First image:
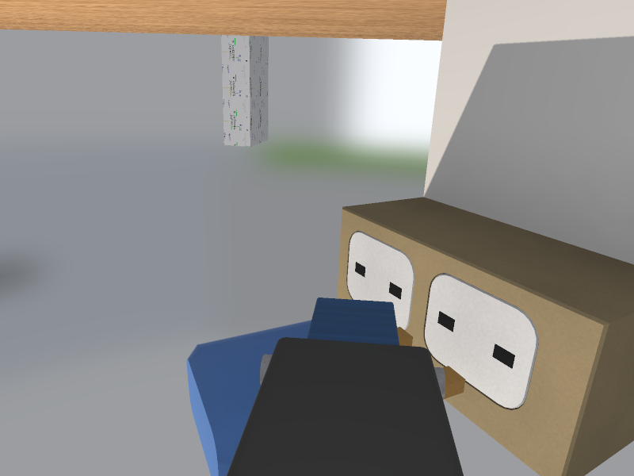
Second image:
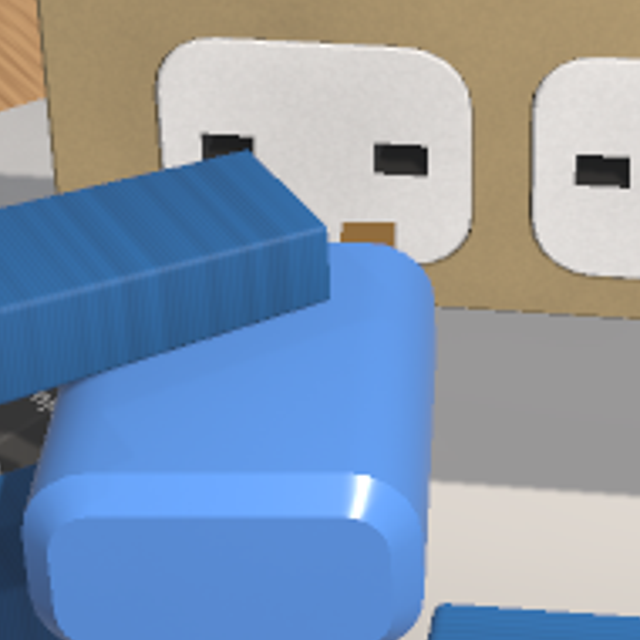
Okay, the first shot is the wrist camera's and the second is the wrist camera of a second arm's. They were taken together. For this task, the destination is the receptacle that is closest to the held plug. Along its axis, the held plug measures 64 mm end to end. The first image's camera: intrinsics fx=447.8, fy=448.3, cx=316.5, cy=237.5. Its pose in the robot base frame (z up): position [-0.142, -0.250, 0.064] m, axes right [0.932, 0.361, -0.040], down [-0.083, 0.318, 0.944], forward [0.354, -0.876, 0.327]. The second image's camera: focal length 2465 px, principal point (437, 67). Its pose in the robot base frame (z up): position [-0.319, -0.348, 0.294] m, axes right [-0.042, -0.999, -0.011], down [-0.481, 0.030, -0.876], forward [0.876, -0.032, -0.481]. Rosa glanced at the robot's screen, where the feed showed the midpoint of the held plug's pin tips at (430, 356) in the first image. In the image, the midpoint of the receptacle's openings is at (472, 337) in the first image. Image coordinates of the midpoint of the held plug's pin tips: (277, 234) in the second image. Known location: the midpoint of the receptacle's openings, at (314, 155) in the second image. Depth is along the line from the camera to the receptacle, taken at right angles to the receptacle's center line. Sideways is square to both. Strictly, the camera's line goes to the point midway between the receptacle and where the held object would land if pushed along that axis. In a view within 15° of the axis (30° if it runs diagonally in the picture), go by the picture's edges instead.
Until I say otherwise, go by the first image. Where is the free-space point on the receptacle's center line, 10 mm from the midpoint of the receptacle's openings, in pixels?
(449, 345)
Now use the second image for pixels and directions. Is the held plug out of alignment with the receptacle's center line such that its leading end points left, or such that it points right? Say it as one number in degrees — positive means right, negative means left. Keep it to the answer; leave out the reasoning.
-5
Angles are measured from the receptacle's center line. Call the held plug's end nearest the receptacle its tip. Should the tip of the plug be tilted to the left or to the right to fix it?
The tip should be tilted to the right.
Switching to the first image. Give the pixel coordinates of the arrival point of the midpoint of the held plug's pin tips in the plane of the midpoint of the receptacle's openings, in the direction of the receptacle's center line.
(476, 339)
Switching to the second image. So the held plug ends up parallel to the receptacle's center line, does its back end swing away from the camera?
yes
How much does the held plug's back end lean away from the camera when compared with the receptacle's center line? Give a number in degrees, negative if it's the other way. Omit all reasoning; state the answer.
-3
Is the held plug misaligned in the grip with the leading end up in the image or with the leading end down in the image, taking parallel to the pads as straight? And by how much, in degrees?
0 degrees
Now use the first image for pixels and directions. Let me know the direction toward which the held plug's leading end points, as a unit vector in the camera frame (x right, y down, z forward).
[0.91, -0.12, 0.41]
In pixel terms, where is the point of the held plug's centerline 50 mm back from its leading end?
(260, 404)
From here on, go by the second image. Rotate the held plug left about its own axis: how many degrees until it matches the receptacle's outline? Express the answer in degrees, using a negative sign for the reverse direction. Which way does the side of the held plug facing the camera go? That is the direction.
-1
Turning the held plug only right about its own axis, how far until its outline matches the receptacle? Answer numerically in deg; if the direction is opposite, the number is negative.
1
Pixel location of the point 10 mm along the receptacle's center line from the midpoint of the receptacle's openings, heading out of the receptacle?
(300, 196)
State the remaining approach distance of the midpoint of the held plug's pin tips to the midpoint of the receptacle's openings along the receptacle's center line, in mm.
19 mm
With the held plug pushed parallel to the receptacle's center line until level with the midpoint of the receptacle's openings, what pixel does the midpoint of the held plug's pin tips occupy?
(304, 154)
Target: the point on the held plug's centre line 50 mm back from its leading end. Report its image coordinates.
(235, 494)
